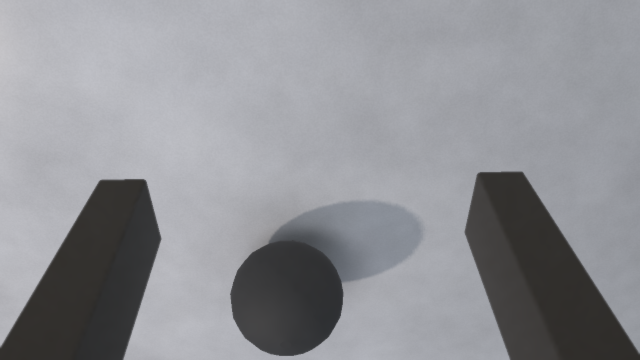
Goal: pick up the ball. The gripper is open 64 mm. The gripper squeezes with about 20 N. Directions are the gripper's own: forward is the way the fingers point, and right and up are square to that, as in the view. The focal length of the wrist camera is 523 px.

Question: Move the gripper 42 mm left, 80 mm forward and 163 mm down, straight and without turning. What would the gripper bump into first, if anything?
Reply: The ball

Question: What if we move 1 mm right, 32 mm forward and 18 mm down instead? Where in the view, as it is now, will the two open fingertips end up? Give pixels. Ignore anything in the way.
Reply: (197, 184) and (432, 180)

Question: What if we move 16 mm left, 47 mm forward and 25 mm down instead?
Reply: (154, 175) and (366, 171)

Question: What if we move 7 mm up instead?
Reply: (147, 184) and (476, 178)

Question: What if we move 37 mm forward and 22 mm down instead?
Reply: (199, 183) and (424, 179)

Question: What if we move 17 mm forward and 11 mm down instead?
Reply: (179, 200) and (444, 194)

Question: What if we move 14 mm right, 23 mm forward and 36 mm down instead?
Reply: (248, 255) and (477, 250)

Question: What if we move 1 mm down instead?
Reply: (155, 214) and (469, 207)
